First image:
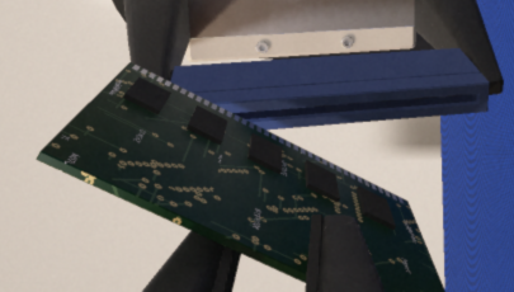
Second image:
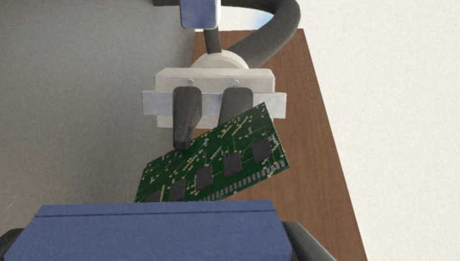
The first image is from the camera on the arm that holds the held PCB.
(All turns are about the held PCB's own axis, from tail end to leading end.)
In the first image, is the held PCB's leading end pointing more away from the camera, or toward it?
away
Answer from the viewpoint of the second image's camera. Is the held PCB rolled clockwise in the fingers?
no
